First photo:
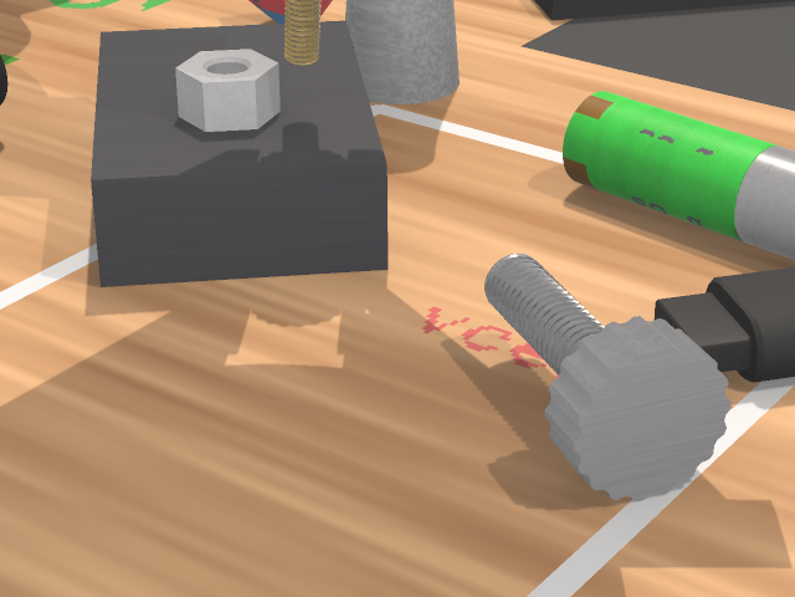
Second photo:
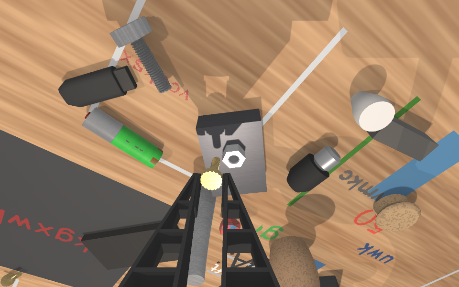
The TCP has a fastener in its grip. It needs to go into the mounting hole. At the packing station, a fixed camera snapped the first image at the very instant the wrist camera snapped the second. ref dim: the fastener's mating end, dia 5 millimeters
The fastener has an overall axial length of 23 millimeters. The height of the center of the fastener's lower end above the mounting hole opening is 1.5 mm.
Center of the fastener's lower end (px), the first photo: [301, 57]
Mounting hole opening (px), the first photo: [227, 65]
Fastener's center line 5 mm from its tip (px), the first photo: [302, 25]
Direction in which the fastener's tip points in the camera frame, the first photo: [-0.06, 0.80, 0.60]
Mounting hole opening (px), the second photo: [233, 159]
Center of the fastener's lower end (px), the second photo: [216, 160]
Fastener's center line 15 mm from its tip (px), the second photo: [213, 173]
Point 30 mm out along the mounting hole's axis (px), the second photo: [234, 195]
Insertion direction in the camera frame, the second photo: [0.00, -0.57, 0.82]
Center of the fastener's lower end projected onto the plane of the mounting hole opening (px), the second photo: [216, 158]
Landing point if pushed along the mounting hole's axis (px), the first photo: [301, 67]
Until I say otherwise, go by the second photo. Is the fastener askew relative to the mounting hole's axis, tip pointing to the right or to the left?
Right
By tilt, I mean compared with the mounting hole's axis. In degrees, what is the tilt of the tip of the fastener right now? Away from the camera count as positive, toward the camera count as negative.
+9°
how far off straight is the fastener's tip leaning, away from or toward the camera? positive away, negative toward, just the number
+9°
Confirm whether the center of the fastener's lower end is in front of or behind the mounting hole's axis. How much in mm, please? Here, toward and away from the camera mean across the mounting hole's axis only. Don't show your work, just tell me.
0.5 mm in front
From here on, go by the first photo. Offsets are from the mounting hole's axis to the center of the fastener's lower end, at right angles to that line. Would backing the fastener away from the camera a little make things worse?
No
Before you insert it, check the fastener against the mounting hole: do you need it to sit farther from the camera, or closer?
Farther
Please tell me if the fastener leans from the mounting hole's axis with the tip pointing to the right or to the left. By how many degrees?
3 deg left
